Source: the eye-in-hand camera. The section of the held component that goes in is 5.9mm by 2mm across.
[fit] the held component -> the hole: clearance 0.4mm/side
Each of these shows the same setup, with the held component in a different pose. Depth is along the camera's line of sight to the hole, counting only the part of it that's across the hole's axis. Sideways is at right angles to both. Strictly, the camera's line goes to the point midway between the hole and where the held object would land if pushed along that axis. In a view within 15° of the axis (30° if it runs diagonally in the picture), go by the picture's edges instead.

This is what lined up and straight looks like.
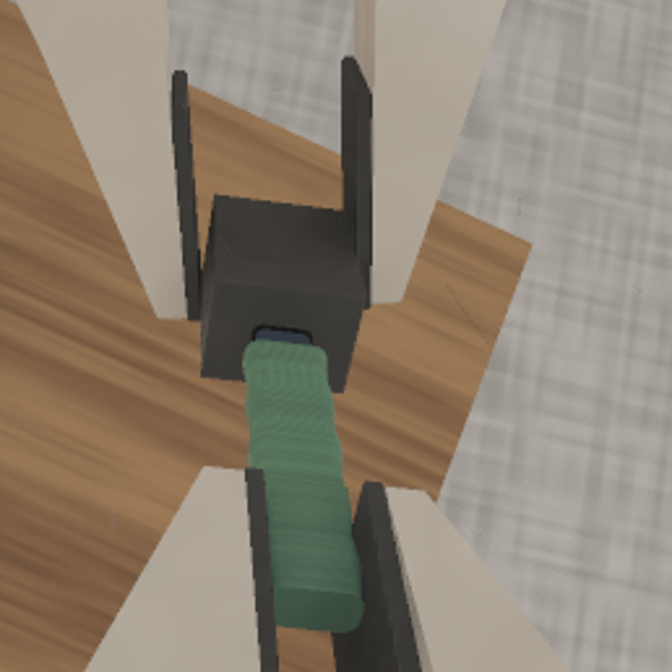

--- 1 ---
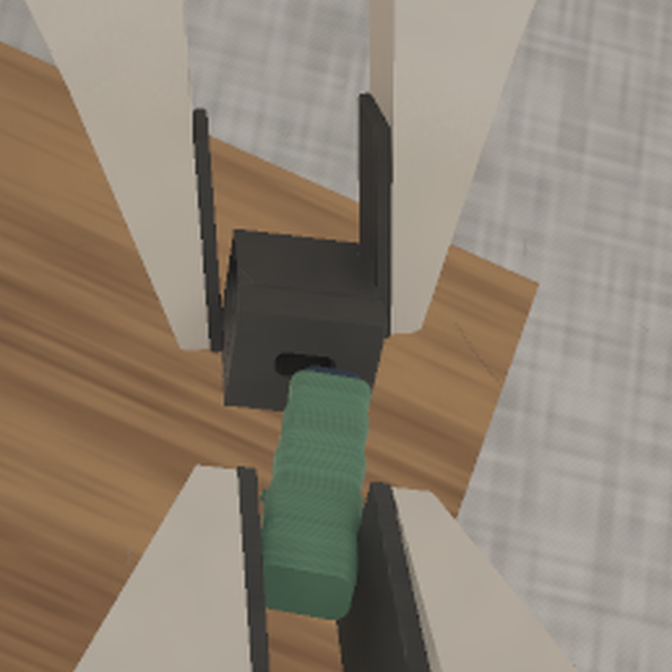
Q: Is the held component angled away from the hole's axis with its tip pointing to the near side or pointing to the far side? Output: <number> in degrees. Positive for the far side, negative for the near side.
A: 7
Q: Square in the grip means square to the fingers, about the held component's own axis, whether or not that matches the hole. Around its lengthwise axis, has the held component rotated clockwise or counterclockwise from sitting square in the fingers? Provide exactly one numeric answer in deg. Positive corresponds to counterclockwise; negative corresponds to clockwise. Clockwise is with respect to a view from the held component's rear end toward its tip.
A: 1
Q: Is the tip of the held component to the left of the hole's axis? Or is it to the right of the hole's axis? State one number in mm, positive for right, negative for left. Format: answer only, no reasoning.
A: 3
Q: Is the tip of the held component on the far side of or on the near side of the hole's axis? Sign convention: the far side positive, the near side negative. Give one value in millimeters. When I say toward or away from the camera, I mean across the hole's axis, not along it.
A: 2
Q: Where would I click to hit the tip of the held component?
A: (332, 376)

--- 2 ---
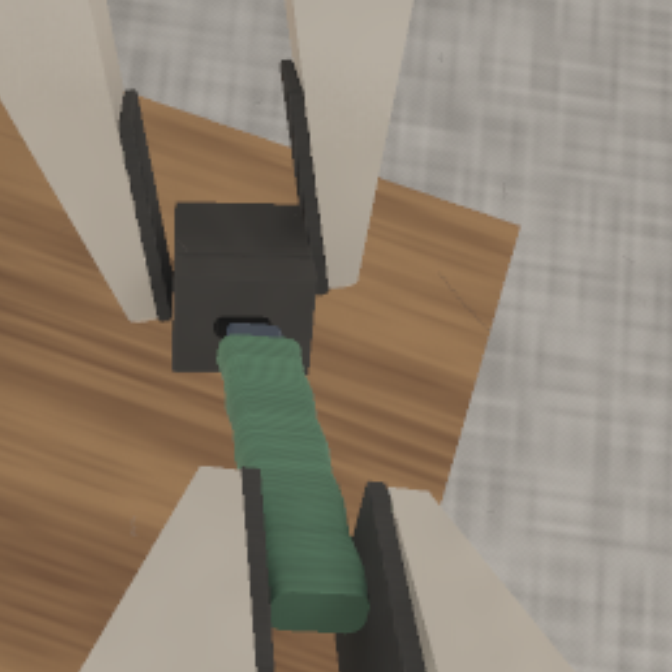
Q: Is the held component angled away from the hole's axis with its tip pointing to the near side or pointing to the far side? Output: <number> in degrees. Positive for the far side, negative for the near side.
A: -3
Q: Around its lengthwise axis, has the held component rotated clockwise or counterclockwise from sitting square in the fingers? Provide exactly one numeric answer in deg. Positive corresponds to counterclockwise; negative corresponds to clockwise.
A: 0
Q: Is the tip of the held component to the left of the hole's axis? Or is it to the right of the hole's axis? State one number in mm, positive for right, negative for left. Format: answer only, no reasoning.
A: 1
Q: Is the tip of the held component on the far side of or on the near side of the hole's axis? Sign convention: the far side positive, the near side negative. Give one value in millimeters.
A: -4
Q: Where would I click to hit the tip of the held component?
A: (253, 331)

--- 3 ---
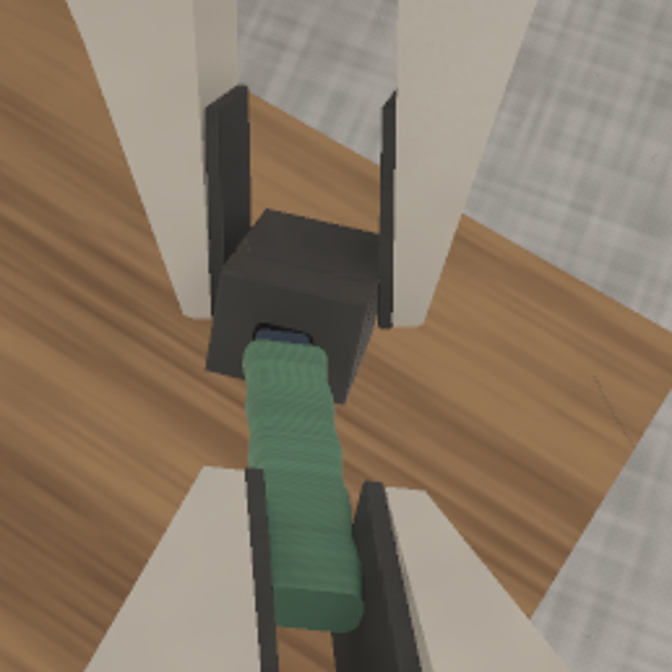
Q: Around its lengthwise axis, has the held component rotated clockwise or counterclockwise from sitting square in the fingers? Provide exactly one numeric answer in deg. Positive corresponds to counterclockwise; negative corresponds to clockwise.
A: 0
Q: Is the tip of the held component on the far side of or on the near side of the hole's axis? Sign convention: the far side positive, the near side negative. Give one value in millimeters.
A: 0
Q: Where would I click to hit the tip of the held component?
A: (281, 339)

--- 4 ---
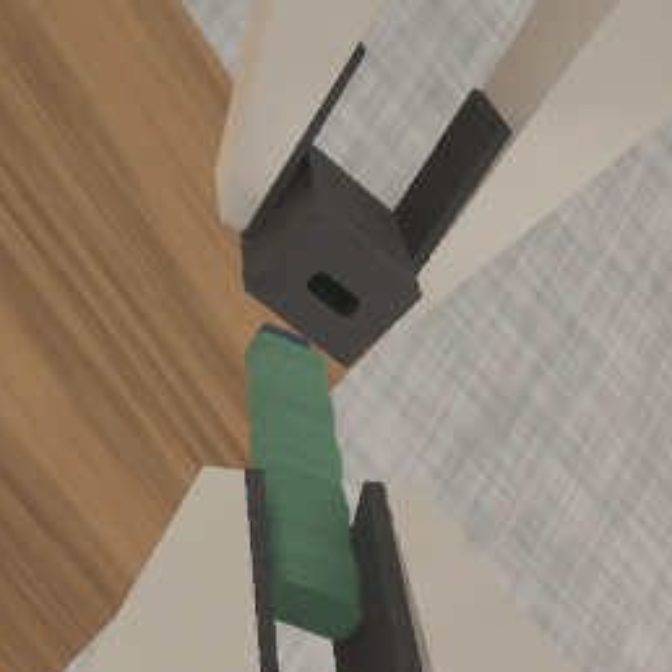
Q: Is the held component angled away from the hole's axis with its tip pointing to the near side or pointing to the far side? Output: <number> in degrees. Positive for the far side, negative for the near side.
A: 0
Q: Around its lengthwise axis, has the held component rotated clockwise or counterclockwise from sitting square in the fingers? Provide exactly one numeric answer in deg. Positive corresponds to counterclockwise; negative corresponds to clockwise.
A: -17
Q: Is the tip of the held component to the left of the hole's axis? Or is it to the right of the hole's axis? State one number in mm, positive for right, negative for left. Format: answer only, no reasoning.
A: -6
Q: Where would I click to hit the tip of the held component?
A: (283, 338)

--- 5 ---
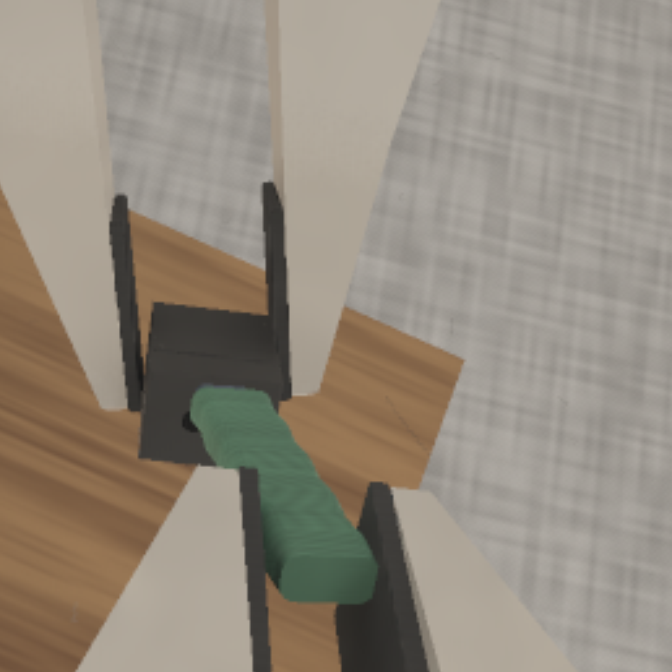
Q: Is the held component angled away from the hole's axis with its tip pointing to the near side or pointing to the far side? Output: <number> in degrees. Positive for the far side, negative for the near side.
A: 5
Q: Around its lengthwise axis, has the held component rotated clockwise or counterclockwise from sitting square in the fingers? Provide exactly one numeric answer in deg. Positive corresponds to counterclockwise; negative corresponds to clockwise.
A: 0
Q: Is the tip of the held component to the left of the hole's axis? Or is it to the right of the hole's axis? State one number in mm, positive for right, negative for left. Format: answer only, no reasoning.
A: 2
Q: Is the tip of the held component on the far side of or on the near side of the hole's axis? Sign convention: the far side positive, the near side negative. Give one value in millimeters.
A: -9
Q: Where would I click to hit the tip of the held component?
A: (221, 393)

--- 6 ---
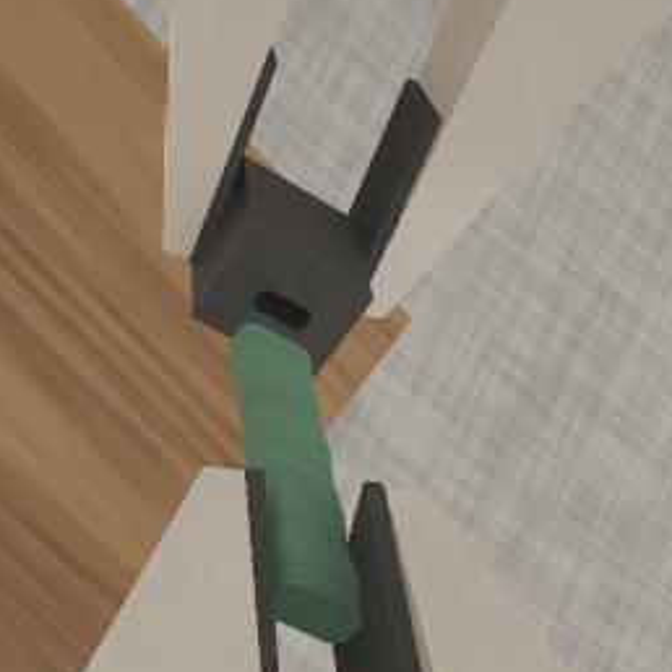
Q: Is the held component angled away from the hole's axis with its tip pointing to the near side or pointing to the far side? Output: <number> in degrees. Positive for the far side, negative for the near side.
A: -3
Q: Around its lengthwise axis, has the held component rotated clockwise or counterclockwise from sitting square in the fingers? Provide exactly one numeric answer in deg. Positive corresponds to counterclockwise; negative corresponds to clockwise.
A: -25
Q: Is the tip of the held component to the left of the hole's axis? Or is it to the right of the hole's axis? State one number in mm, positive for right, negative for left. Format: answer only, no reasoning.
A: -2
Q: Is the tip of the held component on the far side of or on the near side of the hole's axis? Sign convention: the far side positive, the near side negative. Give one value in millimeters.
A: -1
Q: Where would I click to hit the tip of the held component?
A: (265, 329)
